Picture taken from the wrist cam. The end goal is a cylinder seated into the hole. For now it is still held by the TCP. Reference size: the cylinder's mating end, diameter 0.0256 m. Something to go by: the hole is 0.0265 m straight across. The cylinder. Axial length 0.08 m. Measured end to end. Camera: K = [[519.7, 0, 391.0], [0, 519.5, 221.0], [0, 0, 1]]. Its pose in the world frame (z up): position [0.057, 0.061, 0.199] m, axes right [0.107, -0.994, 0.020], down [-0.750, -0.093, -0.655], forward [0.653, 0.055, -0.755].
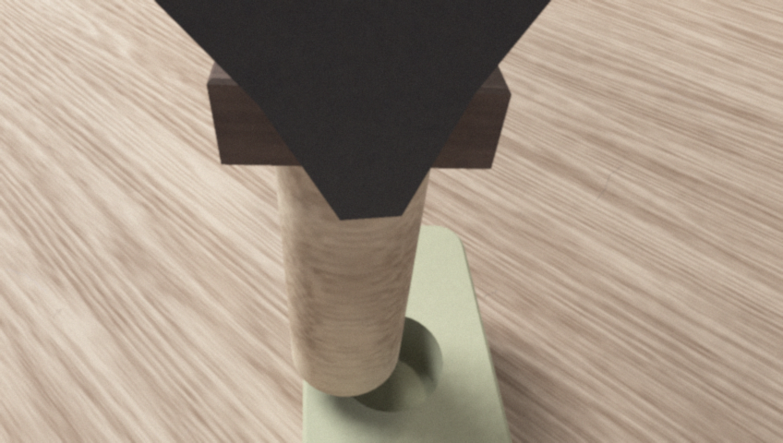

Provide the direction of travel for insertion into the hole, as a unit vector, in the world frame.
[0.00, 0.00, -1.00]
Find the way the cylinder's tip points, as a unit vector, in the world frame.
[-0.09, 0.05, -0.99]
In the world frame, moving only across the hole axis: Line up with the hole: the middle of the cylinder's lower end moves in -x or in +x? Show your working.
Move right ≈ 10.8 mm, along [0.16, -0.99, 0.00]
Move away from the camera ≈ -0.4 mm, along [0.99, 0.16, 0.00]
x: 10.8 × 0.16 + -0.4 × 0.99 = 1.3 mm
Answer: +x
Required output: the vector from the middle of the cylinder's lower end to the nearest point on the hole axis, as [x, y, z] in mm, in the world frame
[1.4, -10.7, 0.0]
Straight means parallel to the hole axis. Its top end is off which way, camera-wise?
Away from the camera.
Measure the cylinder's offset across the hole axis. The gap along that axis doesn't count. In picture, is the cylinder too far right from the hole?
No
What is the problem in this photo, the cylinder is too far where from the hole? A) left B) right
A
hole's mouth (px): [390, 359]
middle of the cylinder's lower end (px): [346, 346]
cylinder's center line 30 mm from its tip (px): [349, 264]
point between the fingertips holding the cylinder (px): [361, 102]
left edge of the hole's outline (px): [337, 362]
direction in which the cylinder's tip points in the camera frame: [-0.08, 0.72, 0.69]
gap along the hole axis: 7.4 mm
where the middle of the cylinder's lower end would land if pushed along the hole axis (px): [347, 360]
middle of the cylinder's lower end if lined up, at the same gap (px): [391, 346]
